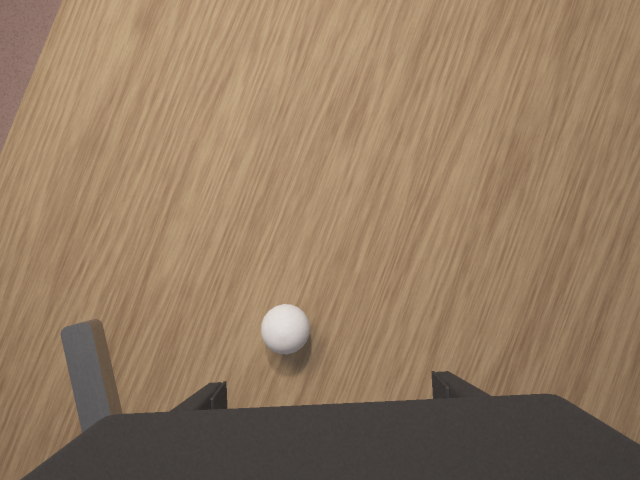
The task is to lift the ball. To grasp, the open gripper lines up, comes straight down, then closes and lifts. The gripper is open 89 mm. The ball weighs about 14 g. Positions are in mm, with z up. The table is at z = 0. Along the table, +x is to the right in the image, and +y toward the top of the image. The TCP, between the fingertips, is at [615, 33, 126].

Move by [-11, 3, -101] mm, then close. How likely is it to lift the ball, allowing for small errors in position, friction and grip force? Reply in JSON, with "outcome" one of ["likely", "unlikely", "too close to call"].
{"outcome": "too close to call"}

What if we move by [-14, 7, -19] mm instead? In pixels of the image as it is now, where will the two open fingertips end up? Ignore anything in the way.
[209, 363] and [391, 354]

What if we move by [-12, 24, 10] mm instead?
[191, 344] and [409, 334]

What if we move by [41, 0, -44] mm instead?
[321, 363] and [481, 355]

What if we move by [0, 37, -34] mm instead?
[244, 298] and [411, 289]

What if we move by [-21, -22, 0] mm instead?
[178, 445] and [383, 436]

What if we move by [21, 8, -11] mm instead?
[278, 367] and [470, 358]

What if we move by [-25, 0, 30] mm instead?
[133, 427] and [385, 415]

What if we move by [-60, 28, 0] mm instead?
[89, 328] and [292, 318]
